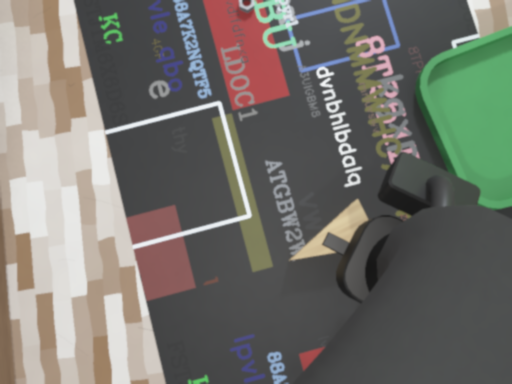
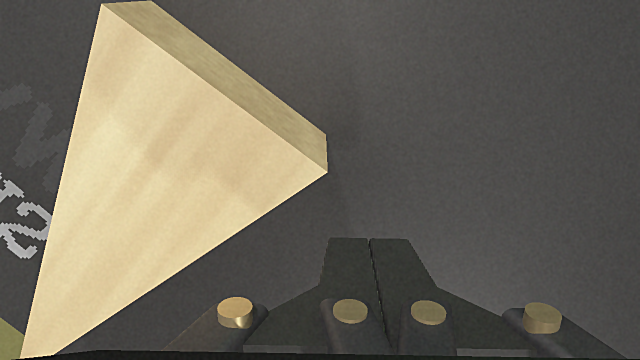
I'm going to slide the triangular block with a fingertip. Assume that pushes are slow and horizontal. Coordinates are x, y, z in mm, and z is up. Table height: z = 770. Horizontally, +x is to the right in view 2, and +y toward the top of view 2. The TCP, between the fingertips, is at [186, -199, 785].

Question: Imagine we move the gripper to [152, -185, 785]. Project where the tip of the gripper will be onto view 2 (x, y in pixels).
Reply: [178, 191]

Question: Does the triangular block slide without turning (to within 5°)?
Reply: No

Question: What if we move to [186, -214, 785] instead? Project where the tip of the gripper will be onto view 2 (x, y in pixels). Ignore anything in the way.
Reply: [364, 327]
